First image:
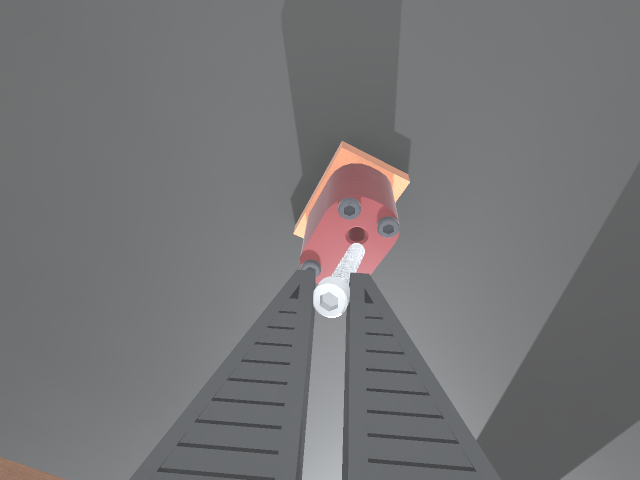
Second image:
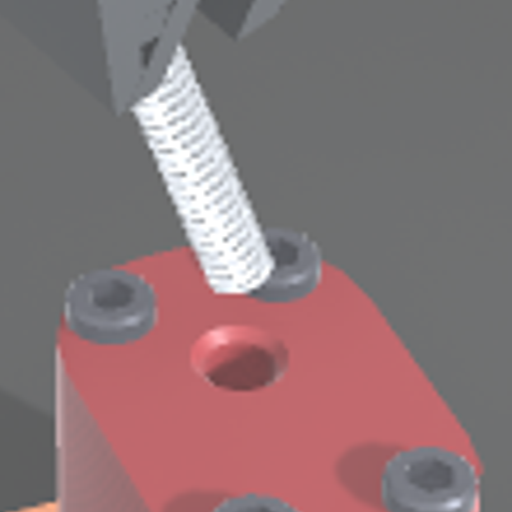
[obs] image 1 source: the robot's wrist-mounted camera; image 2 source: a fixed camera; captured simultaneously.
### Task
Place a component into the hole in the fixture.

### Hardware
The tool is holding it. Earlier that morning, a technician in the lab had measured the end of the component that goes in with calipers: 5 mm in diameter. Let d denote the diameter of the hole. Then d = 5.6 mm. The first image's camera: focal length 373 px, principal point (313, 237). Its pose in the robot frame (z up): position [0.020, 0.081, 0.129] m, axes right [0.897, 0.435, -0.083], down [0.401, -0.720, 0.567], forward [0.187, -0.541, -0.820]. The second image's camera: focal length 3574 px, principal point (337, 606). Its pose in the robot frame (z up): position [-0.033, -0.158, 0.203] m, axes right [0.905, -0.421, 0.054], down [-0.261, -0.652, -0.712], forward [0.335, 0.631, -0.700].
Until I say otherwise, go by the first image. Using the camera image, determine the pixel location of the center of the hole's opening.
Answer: (356, 235)
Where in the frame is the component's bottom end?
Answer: (356, 250)
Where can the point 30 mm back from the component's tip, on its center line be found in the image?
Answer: (335, 290)
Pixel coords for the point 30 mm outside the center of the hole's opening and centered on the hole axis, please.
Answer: (358, 303)
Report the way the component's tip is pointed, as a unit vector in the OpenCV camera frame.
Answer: [0.27, -0.26, 0.93]
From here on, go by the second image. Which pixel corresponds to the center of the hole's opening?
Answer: (240, 358)
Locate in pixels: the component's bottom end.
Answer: (241, 274)
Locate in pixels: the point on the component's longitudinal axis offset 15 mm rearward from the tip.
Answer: (171, 109)
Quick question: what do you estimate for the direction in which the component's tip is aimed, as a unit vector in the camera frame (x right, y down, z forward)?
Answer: [0.31, 0.71, 0.63]
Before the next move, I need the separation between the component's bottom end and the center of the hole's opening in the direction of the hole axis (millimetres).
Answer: 8 mm
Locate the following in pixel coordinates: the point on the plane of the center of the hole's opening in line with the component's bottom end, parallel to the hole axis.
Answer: (238, 357)
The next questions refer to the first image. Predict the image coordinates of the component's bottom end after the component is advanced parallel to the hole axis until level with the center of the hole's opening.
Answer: (356, 235)
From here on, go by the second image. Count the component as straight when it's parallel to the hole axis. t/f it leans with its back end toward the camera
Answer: false
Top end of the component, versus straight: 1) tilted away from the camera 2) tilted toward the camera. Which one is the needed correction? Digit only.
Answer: 2
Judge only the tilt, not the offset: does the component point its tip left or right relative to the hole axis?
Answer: Right
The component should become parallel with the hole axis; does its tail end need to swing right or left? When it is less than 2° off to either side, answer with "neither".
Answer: Right
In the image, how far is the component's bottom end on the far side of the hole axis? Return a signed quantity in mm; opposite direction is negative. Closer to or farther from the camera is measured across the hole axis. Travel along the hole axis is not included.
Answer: 0
